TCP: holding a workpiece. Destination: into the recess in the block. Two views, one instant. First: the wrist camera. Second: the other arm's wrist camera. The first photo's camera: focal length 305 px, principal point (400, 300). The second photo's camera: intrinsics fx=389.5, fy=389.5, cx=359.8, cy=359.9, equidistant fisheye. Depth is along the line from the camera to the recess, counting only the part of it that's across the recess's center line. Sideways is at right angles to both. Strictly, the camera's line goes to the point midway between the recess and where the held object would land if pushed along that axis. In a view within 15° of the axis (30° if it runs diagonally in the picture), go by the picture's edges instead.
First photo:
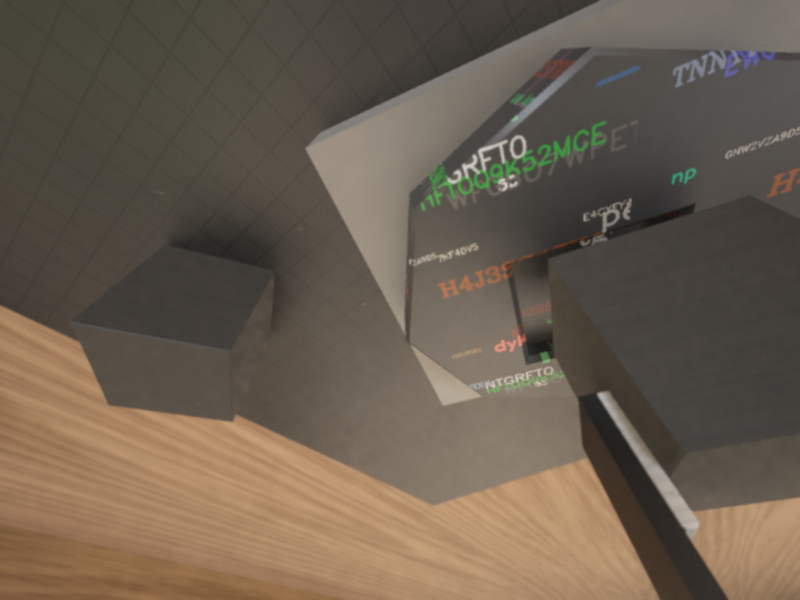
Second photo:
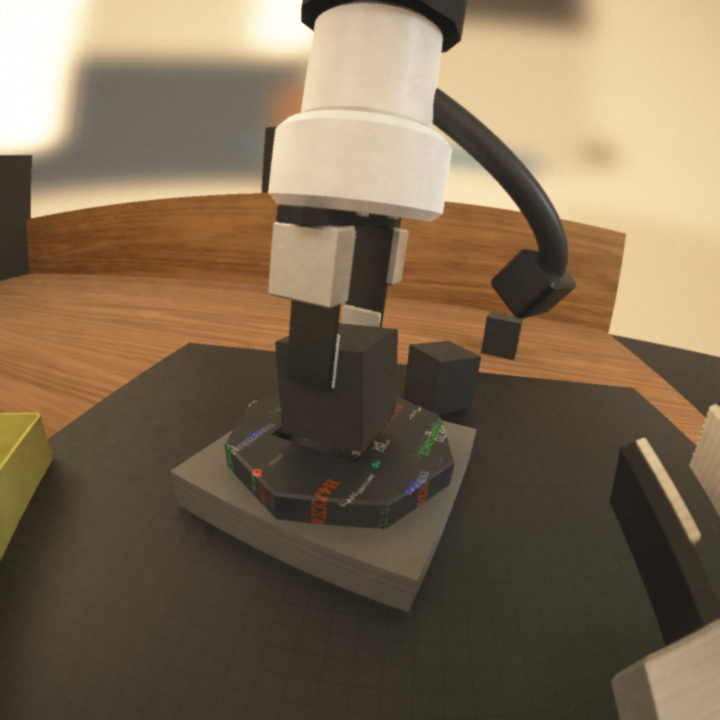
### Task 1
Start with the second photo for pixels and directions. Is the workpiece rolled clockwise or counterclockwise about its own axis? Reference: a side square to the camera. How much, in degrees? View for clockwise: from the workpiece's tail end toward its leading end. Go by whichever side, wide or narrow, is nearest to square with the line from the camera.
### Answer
Clockwise, 28°
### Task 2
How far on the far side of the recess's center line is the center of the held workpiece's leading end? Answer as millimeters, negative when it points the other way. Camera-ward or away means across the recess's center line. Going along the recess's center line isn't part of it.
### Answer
-8
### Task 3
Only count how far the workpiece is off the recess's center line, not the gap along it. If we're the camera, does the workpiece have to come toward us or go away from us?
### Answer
away from us
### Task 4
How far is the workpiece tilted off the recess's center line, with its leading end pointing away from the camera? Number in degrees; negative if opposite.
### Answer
-2
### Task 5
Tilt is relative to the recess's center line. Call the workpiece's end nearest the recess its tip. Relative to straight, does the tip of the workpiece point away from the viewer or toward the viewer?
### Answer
toward
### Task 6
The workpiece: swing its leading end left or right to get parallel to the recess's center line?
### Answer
Left
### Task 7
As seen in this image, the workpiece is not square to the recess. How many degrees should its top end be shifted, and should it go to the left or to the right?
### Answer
4 degrees, to the right
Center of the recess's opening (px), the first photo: (594, 300)
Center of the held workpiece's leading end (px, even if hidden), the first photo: (629, 291)
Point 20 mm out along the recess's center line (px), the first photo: (635, 349)
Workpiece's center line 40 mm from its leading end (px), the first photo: (770, 444)
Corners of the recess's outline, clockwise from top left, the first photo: (513, 267), (685, 213), (661, 327), (530, 360)
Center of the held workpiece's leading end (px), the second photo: (341, 423)
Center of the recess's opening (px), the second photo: (333, 427)
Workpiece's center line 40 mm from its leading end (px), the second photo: (339, 344)
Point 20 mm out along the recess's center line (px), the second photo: (335, 391)
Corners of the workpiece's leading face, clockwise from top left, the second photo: (284, 433), (325, 401), (394, 414), (362, 452)
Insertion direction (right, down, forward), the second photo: [-0.07, 0.93, 0.35]
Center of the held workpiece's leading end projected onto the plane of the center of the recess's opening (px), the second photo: (340, 435)
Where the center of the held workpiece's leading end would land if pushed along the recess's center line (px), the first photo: (615, 276)
